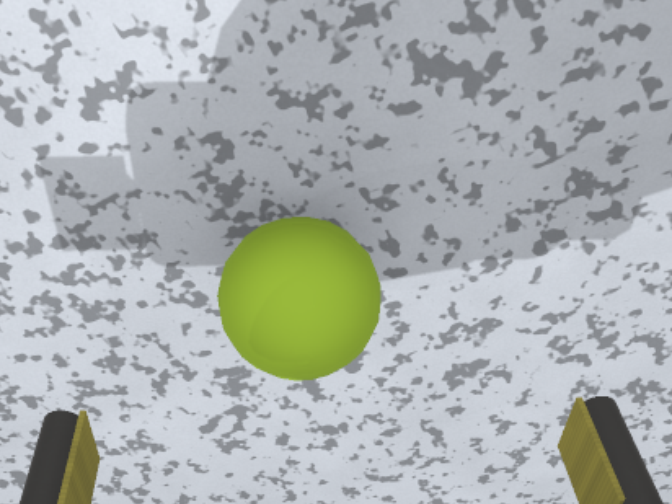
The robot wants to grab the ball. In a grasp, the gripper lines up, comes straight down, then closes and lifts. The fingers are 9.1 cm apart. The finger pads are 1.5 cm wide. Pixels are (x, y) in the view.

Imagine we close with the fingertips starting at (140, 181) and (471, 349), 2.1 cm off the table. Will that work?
Yes.
